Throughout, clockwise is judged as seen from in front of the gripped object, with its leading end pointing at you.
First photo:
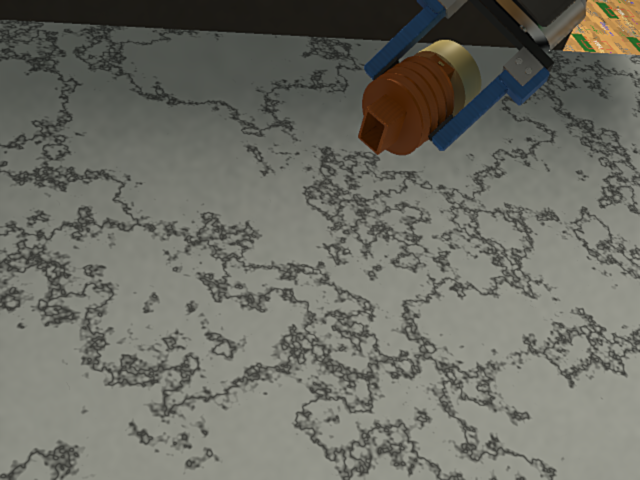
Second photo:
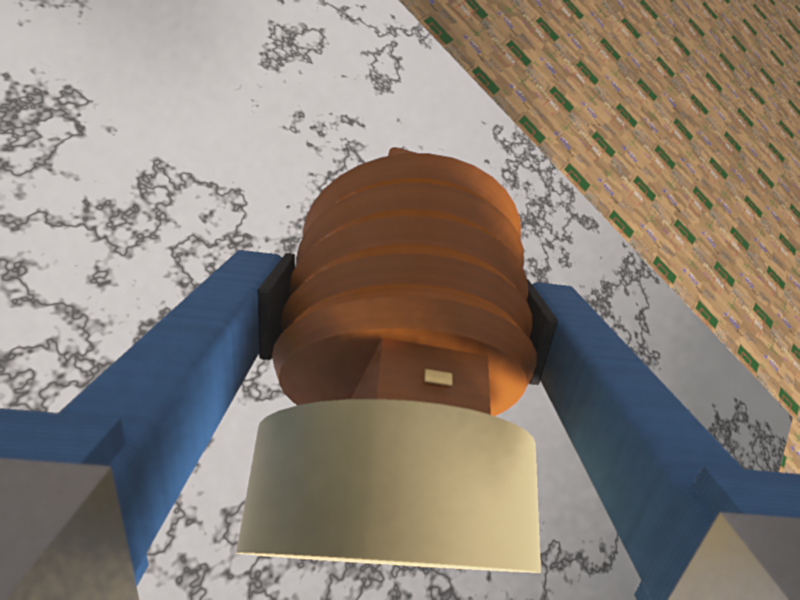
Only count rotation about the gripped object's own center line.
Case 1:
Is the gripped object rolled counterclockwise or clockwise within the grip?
Counterclockwise

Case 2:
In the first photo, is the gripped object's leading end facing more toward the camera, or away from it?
Toward

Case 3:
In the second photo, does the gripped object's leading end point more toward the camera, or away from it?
Away
